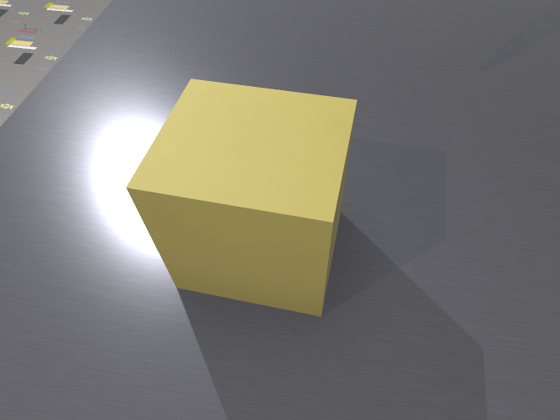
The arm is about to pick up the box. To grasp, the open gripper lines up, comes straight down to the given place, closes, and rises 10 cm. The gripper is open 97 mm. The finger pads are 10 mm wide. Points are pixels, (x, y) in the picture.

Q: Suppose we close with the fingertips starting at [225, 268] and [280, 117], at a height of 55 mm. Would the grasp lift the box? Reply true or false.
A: true
